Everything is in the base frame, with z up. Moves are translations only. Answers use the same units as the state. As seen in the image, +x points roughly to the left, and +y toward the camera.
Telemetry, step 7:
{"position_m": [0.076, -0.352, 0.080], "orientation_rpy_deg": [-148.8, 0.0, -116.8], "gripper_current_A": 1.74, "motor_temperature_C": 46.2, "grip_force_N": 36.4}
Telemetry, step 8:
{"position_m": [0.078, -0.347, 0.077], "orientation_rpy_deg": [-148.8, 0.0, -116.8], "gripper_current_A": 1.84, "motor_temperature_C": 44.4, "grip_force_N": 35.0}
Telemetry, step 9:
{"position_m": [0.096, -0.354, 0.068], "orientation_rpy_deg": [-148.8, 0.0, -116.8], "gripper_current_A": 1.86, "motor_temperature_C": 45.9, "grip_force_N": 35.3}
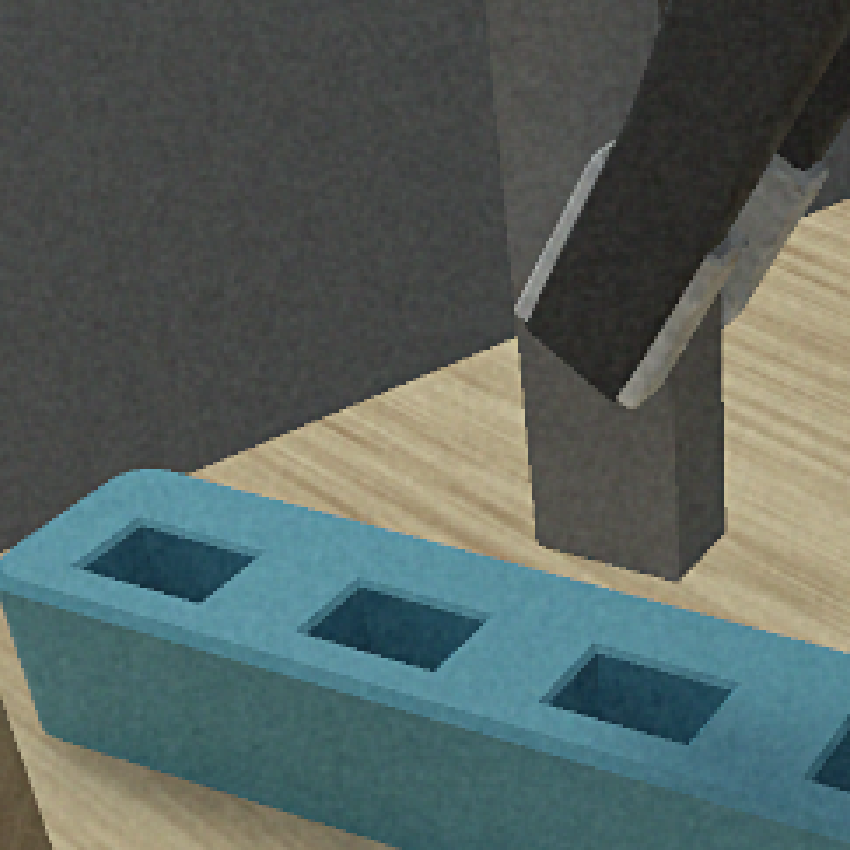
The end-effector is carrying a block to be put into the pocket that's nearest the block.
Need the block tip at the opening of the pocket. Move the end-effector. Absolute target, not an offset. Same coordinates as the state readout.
[0.096, -0.354, 0.049]
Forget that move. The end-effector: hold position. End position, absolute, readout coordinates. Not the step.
[0.096, -0.354, 0.068]
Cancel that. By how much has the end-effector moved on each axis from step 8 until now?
[0.018, -0.007, -0.009]
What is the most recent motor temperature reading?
45.9 C
